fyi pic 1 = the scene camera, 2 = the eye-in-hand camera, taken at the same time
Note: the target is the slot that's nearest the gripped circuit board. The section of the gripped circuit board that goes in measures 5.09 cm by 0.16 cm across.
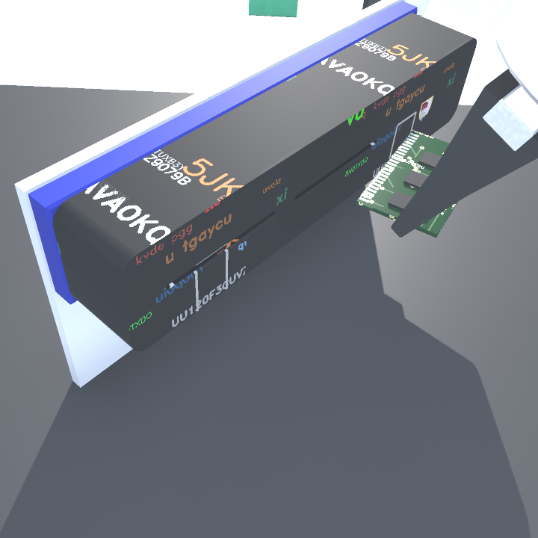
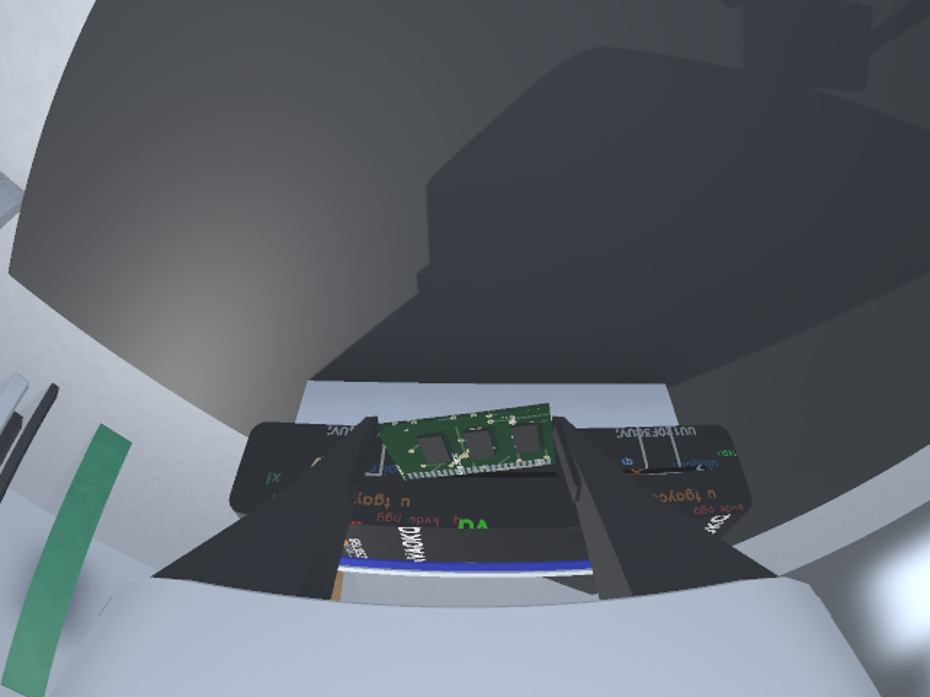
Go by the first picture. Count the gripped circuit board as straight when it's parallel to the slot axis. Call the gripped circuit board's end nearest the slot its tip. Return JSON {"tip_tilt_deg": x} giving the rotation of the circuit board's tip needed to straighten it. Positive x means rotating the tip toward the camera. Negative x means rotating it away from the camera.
{"tip_tilt_deg": -9}
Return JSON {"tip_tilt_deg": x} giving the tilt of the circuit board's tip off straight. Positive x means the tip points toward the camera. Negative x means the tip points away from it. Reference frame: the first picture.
{"tip_tilt_deg": 9}
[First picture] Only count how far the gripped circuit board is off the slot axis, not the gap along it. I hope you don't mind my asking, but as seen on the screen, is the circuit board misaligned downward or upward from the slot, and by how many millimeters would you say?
Upward, 9.8 mm
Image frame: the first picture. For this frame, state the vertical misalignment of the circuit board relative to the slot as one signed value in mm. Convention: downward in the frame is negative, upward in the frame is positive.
+9.8 mm
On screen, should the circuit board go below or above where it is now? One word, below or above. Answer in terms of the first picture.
below
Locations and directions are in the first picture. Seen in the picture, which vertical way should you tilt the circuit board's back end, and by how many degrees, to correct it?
Down, 7°
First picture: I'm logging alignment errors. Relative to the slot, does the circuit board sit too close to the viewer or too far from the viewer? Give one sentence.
It sits too close to the viewer.
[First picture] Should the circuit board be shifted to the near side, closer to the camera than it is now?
No
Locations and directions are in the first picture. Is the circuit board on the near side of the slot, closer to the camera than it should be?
Yes
